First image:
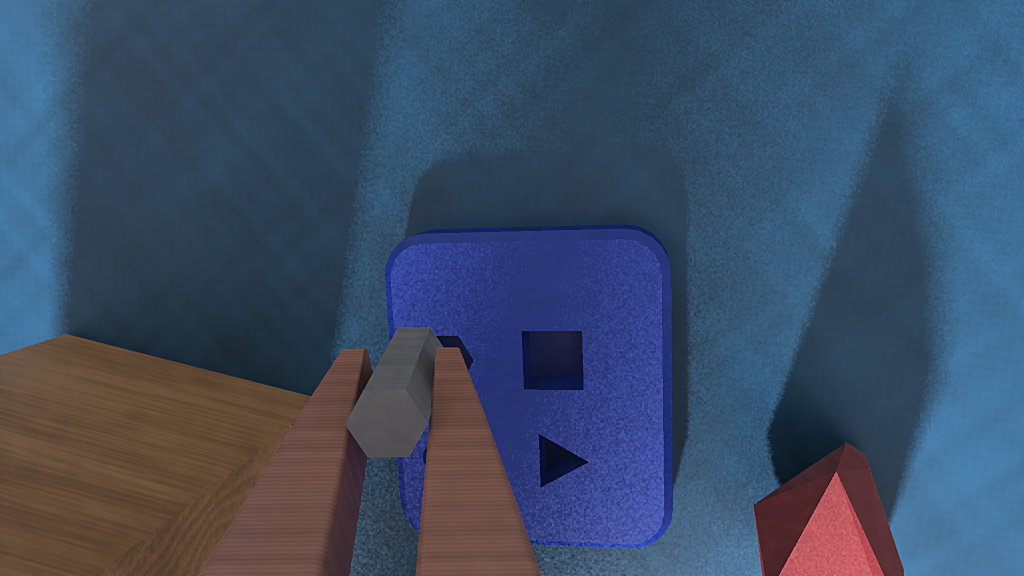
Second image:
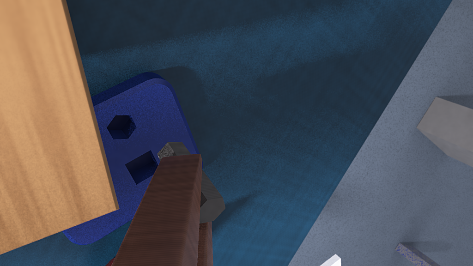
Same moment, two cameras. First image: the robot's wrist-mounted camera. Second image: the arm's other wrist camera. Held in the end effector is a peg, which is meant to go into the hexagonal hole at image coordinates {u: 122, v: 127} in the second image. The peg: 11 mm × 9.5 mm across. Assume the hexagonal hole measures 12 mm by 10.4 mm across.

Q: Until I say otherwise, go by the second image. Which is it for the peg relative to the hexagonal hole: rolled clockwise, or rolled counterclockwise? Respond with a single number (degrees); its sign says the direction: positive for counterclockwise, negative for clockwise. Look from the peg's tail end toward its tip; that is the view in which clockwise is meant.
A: -2
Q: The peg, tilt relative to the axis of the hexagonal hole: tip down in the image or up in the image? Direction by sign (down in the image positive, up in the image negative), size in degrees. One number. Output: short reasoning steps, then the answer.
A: Tip at x=171, y=152
20 mm back along its center line: x=196, y=189
If it were straight, that would be at x=196, y=181
The difference has a component of 8.7 px down in the image
At about 2.59 px/mm, that's 8.7 / 2.59 = 3.4 mm
Its tail end leans asin(3.4 / 20) = 10° that way, so its tip points up in the image
Final answer: -10
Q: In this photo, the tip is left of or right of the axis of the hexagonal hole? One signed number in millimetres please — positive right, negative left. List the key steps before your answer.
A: Tip at x=171, y=152, hexagonal hole at x=122, y=127
Gap along the axis ≈ 28.9 mm
Pushed straight in, it lands at x=144, y=122
Its miss has a component of 22.9 px right
Scale that way ≈ 2.48 px/mm
Offset = 22.9 / 2.48 = 9.2 mm
Final answer: 9.2
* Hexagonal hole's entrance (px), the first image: x=445, y=360
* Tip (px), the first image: x=415, y=354
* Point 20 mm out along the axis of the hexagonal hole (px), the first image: x=418, y=389
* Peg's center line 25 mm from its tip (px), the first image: x=392, y=410
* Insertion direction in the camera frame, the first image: [0.16, -0.17, 0.97]
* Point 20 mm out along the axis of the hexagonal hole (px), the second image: x=138, y=148
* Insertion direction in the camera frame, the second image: [-0.53, -0.40, 0.75]
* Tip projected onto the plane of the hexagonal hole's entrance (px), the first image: x=455, y=318
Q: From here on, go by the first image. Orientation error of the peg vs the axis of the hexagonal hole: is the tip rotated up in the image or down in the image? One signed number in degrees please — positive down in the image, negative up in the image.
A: -3
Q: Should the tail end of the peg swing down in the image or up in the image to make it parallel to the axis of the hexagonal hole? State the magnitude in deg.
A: Up, 3°
